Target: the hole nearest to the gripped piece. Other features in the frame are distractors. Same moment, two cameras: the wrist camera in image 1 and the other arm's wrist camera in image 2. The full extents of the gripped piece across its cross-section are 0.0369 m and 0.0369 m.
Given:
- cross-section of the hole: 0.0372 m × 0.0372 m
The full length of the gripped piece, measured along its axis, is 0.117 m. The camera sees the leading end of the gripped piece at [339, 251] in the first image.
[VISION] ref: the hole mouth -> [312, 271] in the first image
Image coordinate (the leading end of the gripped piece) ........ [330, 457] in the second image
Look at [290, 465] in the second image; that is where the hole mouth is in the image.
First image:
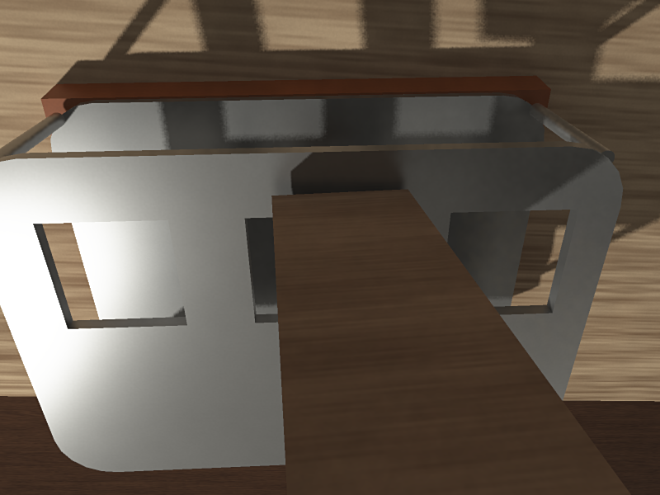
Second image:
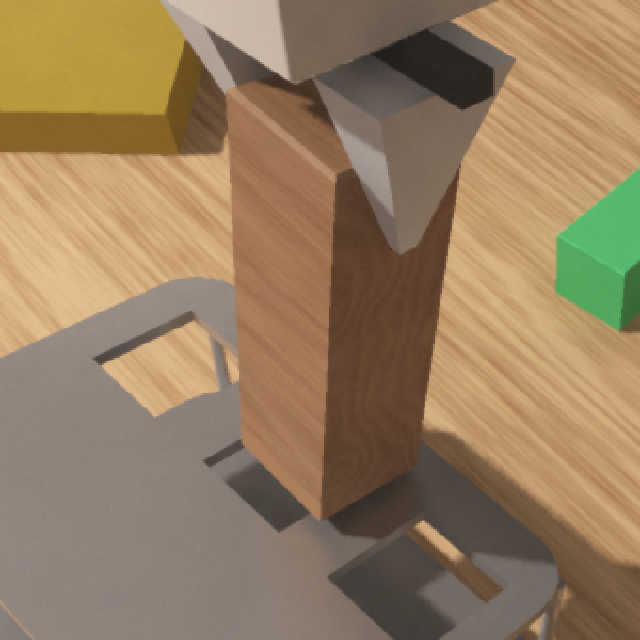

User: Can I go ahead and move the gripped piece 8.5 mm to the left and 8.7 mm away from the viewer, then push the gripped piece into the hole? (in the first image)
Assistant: Not yet. Tilt the gripped piece's back end 4° to the left and 3° away from the viewer, pivoting on its tip. Then make that move, and push it straight in.
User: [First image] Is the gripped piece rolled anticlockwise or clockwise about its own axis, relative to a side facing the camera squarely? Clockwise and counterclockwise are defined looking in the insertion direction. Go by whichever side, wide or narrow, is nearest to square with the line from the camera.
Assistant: clockwise
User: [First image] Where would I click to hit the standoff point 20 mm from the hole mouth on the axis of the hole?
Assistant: [313, 312]
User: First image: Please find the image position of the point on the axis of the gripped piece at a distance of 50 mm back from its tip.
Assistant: [373, 363]
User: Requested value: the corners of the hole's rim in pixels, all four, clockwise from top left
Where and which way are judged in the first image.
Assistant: [244, 218], [376, 214], [372, 319], [255, 323]
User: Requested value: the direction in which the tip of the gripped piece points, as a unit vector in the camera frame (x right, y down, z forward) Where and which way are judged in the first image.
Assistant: [-0.12, -0.44, 0.89]
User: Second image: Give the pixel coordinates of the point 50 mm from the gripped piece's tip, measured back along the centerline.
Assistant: [336, 335]
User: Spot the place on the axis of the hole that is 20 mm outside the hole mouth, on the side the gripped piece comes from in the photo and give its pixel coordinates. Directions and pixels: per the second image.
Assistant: [284, 420]
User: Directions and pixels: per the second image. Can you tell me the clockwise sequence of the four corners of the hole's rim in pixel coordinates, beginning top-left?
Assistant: [201, 460], [301, 404], [377, 470], [279, 532]
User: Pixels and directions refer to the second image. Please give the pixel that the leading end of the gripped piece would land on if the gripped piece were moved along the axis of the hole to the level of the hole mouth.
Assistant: [331, 466]
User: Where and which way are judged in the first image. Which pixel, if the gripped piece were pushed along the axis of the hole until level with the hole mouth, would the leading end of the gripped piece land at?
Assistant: [339, 244]
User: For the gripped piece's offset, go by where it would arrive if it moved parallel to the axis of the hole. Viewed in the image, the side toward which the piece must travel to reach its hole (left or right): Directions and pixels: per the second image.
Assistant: Left
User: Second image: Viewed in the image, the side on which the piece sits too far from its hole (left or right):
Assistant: Right
